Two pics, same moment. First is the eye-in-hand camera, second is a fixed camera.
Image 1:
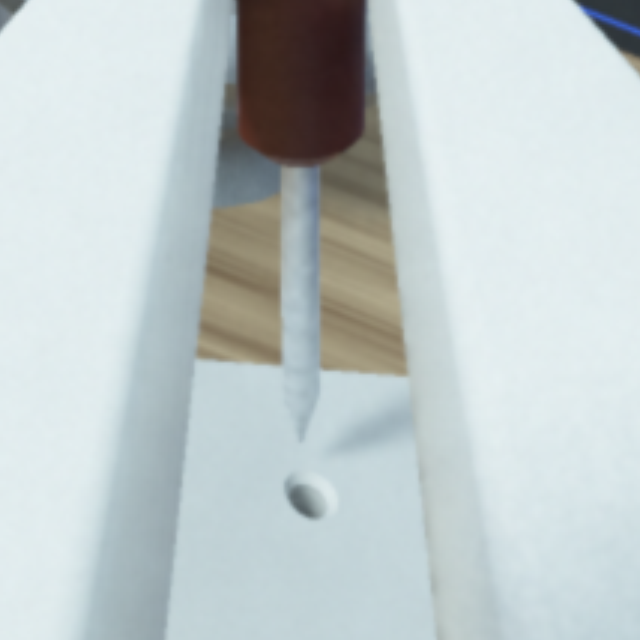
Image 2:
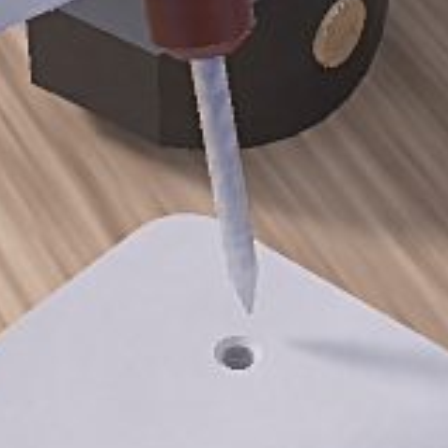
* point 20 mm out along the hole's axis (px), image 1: (392, 324)
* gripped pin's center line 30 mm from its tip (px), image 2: (205, 51)
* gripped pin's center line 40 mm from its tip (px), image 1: (300, 42)
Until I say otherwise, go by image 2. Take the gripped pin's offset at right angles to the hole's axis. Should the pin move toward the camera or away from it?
toward
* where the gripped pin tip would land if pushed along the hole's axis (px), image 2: (249, 331)
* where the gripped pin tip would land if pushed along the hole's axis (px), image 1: (290, 463)
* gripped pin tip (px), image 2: (250, 313)
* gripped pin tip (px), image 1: (300, 440)
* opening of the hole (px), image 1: (311, 495)
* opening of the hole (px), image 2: (237, 352)
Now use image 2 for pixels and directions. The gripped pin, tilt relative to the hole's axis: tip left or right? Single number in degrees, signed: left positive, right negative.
-9
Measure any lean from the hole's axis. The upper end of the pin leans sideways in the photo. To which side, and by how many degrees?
Left, 9°
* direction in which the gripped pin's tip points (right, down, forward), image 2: [0.15, 0.85, 0.50]
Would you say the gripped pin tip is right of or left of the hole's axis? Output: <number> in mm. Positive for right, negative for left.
+1.3
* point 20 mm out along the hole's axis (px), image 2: (238, 215)
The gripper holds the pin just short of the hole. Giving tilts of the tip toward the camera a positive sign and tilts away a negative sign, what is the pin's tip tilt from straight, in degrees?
+18°
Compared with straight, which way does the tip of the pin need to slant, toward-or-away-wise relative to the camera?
Away from the camera
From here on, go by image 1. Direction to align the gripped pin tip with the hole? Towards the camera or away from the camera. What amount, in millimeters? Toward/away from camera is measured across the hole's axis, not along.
towards, 2.1 mm
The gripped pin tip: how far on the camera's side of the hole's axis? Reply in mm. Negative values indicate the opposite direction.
-2.1
